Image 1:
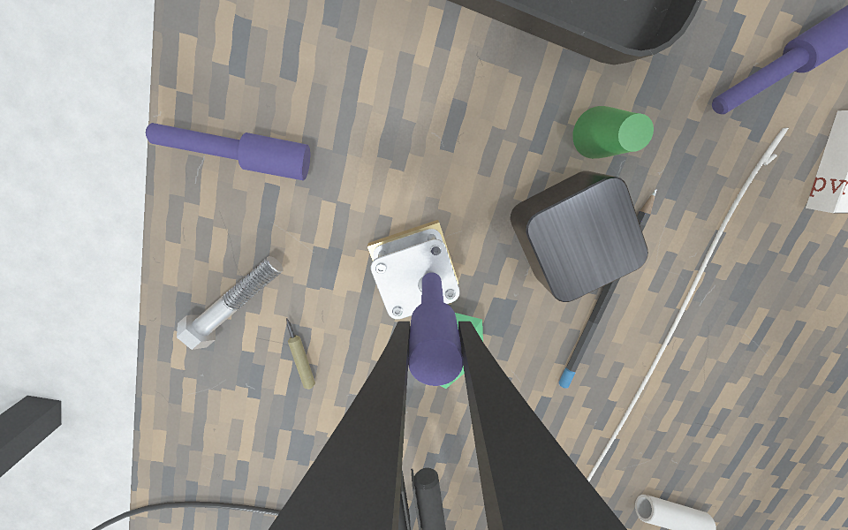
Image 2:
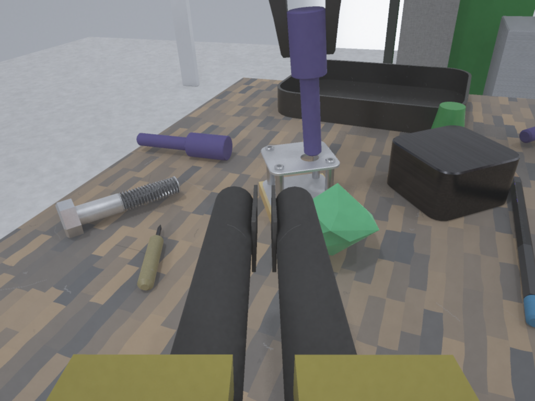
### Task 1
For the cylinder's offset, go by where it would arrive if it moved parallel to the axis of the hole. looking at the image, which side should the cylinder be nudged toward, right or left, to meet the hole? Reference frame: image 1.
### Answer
left

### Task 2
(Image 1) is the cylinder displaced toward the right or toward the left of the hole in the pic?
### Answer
toward the right

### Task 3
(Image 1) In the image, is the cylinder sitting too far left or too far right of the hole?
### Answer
Right

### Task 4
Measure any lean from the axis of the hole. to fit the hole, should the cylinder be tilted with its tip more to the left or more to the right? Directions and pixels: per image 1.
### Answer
left

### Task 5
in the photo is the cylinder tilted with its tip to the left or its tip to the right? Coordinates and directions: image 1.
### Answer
right

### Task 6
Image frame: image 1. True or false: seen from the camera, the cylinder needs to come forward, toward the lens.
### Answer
False
